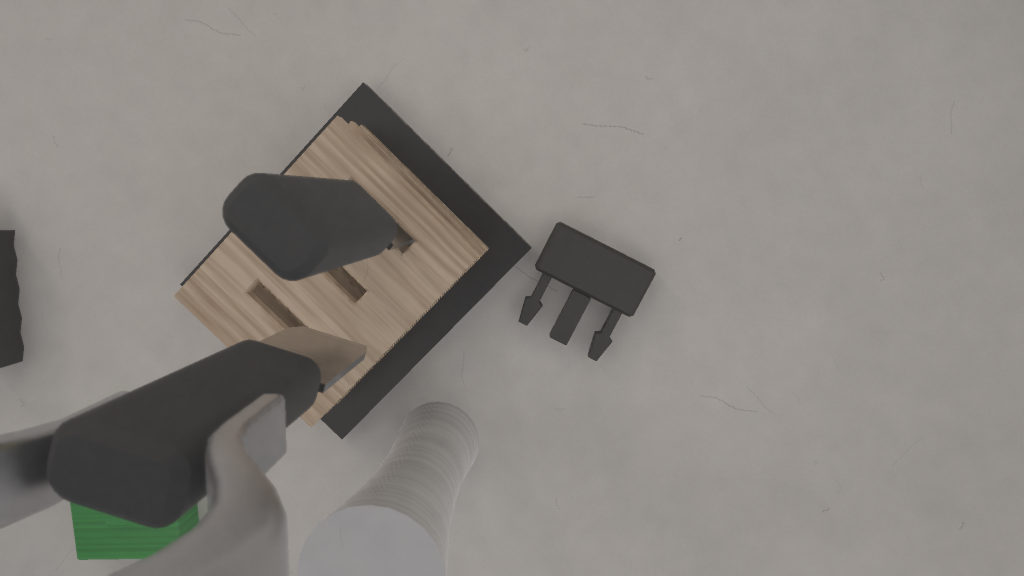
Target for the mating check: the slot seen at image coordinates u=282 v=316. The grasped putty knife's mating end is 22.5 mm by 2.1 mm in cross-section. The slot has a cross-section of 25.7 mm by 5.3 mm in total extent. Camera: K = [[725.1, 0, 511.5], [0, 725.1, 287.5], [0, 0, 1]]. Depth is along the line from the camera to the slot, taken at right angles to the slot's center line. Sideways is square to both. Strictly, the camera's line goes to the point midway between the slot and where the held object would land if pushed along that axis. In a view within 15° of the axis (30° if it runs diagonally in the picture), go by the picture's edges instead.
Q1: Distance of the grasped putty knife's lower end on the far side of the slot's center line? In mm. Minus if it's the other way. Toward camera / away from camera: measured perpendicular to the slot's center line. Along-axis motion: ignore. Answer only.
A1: -15.4
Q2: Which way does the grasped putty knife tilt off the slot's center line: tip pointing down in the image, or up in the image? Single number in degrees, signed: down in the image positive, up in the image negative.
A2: 0
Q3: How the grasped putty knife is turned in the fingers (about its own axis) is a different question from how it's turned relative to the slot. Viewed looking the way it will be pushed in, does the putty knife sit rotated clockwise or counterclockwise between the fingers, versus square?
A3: clockwise
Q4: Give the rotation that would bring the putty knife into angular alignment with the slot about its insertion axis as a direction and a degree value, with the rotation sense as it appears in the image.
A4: clockwise 28 deg
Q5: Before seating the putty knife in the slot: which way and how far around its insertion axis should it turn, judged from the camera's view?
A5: clockwise 28°
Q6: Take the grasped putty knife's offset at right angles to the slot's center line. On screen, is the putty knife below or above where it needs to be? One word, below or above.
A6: below
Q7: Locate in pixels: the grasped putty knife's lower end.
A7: (335, 337)
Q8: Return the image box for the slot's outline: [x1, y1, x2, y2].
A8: [246, 280, 319, 352]
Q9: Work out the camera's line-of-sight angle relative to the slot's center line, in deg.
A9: 23°
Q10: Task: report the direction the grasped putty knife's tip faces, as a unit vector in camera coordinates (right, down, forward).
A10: [0.06, -0.12, 0.99]
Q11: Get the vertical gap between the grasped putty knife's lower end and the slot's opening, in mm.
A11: 11.4 mm
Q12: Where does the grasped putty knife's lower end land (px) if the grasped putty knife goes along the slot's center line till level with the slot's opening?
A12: (346, 330)
